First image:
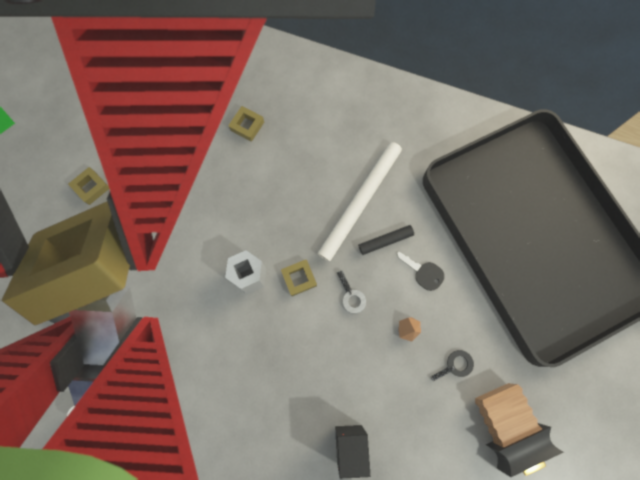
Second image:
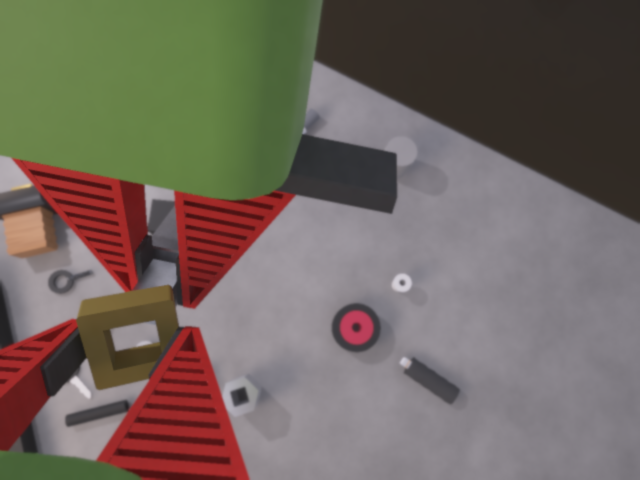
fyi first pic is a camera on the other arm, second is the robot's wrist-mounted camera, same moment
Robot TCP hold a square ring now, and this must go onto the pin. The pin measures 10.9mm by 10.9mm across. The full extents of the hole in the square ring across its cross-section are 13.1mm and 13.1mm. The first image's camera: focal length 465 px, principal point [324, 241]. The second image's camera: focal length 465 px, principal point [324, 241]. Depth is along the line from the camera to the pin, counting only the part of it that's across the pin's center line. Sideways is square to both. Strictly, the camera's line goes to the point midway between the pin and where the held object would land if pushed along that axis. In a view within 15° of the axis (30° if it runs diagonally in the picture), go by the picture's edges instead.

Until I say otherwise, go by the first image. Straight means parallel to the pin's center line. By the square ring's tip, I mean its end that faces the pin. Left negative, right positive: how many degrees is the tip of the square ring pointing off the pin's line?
27°
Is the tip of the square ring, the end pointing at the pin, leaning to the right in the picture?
Yes
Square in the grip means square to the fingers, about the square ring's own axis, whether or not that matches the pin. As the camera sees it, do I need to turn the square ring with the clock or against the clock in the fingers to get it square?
with
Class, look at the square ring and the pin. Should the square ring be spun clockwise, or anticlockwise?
clockwise
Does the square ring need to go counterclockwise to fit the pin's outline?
No
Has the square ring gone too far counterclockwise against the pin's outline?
Yes
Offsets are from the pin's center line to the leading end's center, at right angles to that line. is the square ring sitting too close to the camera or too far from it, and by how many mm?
too close to the camera, 1.3 mm
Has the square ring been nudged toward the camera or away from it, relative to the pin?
Toward it
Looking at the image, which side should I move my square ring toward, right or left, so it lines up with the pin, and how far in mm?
Right, 0.9 mm
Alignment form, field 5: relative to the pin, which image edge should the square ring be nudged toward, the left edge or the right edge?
Right edge
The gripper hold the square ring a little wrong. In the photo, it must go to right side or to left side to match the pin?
Right side
